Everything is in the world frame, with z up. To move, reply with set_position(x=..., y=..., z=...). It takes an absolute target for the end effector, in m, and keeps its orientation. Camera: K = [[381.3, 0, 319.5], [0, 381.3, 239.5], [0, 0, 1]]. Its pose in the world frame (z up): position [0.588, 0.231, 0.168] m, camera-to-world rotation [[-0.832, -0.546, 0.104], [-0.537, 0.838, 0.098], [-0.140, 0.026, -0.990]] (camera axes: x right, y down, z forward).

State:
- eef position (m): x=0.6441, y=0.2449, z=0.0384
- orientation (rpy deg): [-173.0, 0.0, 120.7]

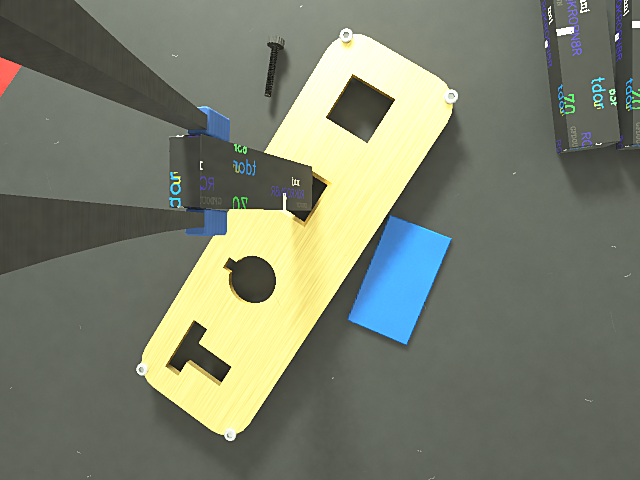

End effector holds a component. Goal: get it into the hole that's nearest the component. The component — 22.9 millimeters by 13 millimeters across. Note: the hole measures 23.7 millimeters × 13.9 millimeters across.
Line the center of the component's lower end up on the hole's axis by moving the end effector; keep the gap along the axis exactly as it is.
set_position(x=0.6409, y=0.2475, z=0.0384)
